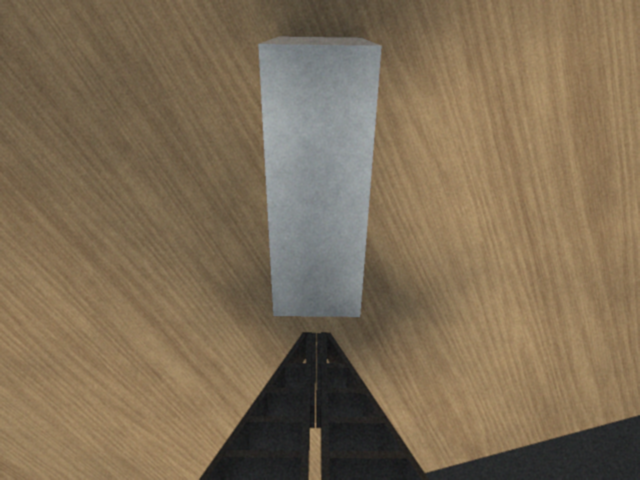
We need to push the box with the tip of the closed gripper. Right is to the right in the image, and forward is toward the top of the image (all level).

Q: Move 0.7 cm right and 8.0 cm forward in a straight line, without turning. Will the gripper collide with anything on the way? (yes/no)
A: yes
